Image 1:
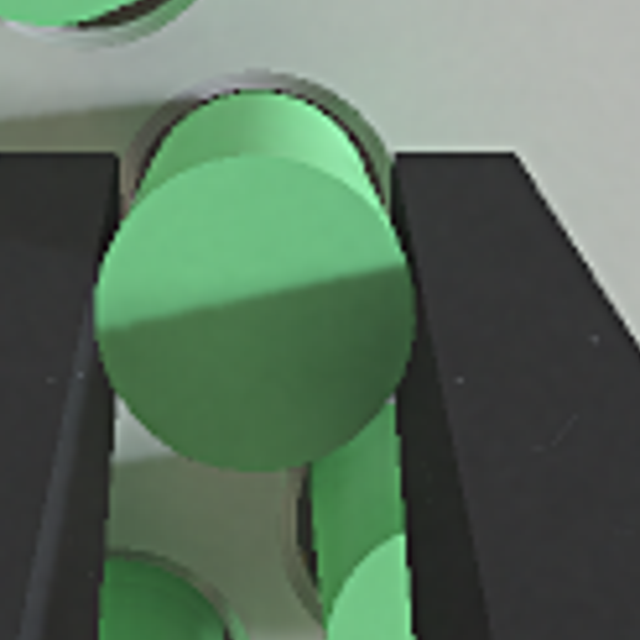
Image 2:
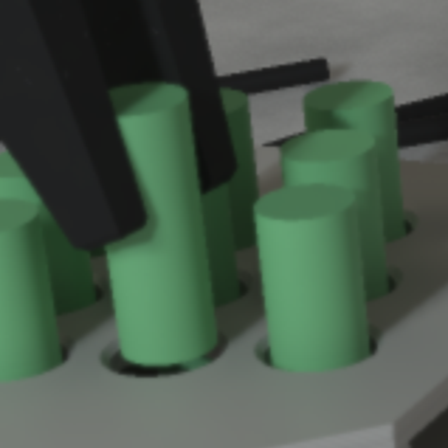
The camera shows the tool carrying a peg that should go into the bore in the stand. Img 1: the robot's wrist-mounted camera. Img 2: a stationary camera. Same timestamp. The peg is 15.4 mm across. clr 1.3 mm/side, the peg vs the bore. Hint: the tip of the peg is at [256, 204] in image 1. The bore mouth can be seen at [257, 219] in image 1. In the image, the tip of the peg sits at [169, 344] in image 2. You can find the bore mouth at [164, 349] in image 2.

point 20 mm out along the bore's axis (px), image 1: [257, 267]
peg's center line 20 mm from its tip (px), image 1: [256, 249]
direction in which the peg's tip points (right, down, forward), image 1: [0.00, -0.14, 0.99]
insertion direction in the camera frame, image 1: [0.00, -0.14, 0.99]
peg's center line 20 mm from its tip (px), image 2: [153, 225]
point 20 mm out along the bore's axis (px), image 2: [147, 231]
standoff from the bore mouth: 1.1 mm
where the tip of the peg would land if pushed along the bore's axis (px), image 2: [170, 351]
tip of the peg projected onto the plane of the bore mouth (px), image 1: [256, 201]
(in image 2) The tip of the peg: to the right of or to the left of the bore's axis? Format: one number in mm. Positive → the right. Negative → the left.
+0.9
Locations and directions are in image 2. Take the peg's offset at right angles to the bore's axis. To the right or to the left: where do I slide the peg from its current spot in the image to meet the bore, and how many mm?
To the left, 0.9 mm
